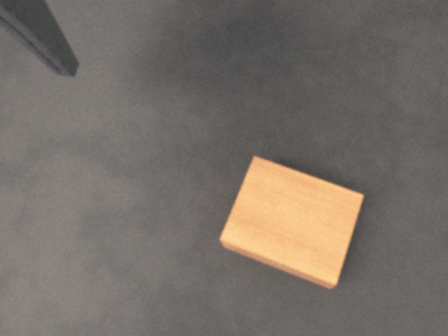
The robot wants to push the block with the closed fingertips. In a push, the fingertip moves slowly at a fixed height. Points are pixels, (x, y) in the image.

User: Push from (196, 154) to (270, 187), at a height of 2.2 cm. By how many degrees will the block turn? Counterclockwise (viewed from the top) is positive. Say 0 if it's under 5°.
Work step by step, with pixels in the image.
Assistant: In the image, it goes mostly right.
The center of mass is at (292, 221).
The push's line passes above the center of mass.
Pushing right, above the center of mass, turns it clockwise.
Answer: -9
